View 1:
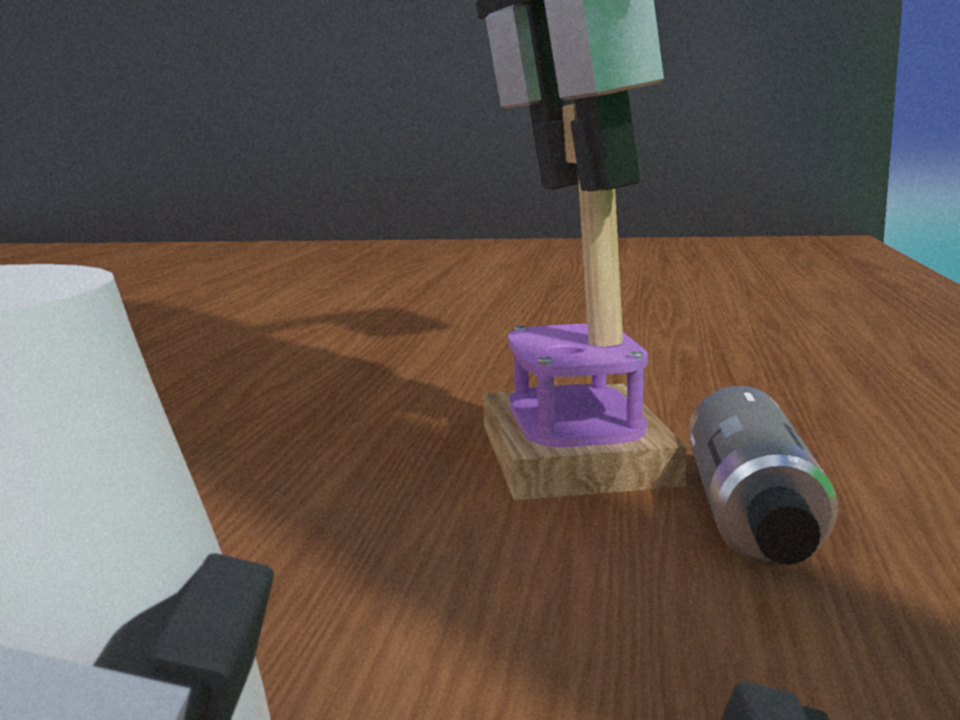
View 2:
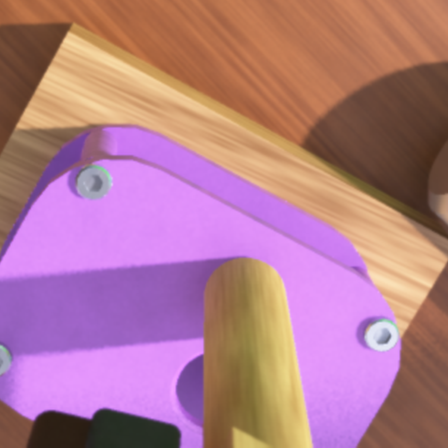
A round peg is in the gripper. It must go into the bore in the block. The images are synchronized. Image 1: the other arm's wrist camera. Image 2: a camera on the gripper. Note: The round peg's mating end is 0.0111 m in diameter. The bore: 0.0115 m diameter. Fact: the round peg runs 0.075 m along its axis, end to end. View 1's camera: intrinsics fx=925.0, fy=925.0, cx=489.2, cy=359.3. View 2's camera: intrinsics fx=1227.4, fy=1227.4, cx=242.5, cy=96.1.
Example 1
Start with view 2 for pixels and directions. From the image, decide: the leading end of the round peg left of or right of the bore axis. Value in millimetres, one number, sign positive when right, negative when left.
5.9
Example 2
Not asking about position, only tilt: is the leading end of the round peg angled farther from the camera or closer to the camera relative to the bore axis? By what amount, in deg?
Closer, 2 degrees
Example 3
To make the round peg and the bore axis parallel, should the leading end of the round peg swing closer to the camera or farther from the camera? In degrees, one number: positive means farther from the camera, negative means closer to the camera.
2
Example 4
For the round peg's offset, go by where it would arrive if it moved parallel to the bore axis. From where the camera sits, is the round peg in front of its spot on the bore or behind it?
in front
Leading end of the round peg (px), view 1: (605, 342)
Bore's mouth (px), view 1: (565, 349)
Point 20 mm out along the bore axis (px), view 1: (565, 286)
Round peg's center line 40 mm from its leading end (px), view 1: (598, 218)
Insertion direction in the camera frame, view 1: [0.03, 0.97, 0.25]
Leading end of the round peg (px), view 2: (245, 296)
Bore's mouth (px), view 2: (217, 392)
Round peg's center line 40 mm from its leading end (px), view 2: (256, 436)
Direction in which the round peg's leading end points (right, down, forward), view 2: [-0.03, -0.20, 0.98]
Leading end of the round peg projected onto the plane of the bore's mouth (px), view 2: (244, 295)
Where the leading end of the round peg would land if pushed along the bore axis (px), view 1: (605, 343)
